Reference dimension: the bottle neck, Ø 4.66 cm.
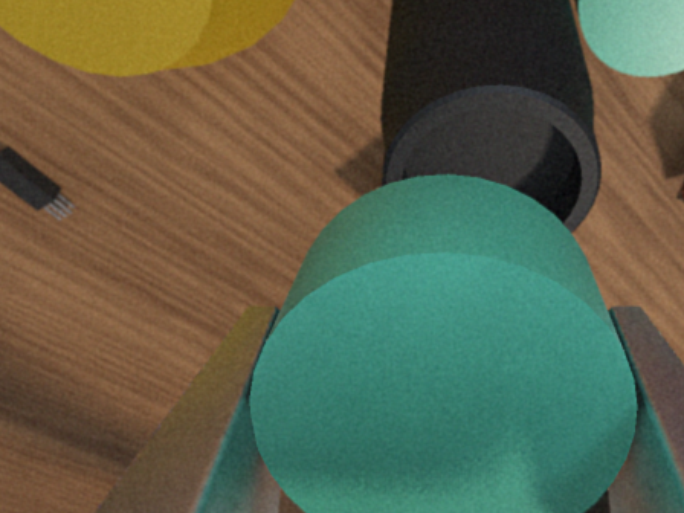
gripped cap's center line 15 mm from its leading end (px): [444, 372]
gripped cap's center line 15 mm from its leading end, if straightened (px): [445, 395]
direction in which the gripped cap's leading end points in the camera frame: [0.01, -0.53, 0.85]
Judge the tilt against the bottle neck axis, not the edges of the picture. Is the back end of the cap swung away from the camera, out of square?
No
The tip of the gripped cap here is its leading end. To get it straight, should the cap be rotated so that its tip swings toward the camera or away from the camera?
Toward the camera
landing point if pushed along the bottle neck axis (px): [445, 172]
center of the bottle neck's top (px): [491, 189]
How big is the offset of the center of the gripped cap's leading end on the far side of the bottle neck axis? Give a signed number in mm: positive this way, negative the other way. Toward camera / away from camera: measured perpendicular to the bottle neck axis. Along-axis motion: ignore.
-5
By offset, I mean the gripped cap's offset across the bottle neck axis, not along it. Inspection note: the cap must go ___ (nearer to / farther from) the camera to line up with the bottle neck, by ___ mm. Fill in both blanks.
Farther from, 5 mm
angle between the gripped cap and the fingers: 19 deg
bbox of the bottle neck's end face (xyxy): [386, 92, 597, 265]
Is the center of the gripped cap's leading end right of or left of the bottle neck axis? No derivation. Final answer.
left
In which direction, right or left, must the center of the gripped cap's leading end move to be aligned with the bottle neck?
right
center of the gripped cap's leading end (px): [445, 322]
